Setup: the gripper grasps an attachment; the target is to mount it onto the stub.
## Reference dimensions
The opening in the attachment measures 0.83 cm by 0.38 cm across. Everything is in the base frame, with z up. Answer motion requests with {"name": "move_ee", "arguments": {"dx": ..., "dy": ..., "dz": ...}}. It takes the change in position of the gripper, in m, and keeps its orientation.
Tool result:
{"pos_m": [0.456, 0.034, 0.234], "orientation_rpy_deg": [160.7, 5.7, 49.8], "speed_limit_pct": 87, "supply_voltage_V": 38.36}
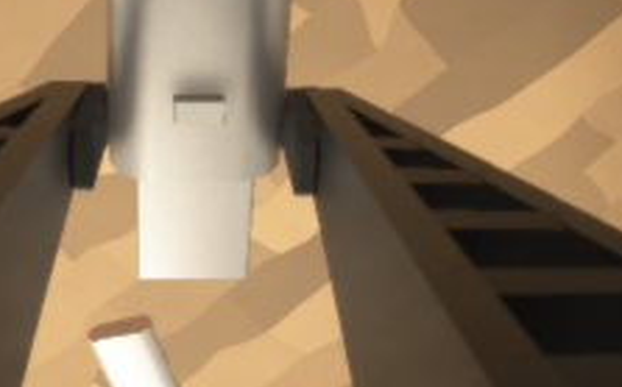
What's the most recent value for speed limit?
87%
